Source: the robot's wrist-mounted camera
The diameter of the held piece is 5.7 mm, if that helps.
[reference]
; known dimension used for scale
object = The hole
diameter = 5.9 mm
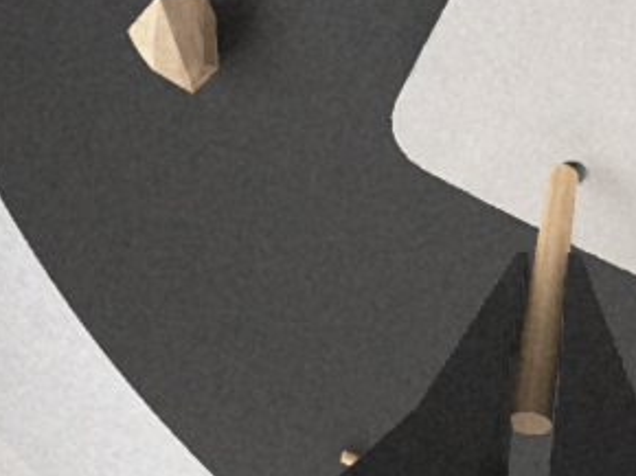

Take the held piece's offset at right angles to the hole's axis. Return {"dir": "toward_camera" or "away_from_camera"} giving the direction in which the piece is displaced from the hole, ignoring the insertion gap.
{"dir": "toward_camera"}

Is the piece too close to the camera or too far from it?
Too close

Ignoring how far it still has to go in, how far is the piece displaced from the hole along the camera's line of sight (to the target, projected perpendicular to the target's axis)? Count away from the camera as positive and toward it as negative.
-3.7 mm

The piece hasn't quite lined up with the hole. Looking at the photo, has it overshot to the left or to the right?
It has overshot to the left.

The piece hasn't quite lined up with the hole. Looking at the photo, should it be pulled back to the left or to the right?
It should be pulled back to the right.

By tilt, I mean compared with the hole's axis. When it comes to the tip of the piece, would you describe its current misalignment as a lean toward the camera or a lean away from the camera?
Toward

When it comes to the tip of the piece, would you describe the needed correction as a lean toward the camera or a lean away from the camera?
Away

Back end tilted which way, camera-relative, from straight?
Away from the camera.
